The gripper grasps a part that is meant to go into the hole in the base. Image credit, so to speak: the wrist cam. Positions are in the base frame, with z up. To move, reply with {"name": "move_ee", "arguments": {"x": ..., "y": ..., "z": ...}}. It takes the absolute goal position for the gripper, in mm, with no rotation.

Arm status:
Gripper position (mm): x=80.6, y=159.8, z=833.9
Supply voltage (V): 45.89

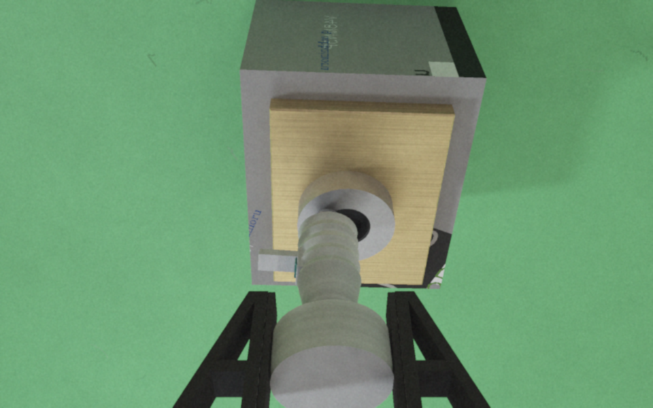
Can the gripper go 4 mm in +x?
{"name": "move_ee", "arguments": {"x": 84.6, "y": 159.8, "z": 833.9}}
